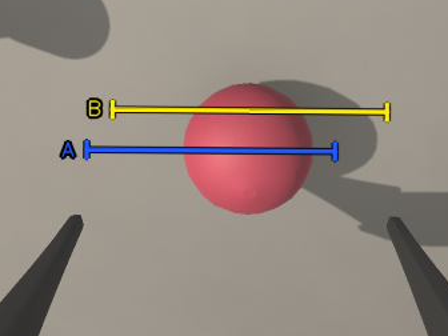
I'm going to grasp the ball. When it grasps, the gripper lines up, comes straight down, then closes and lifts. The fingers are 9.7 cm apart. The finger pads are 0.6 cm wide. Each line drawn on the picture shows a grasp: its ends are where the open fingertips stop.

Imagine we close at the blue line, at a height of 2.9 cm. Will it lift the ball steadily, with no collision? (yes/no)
yes
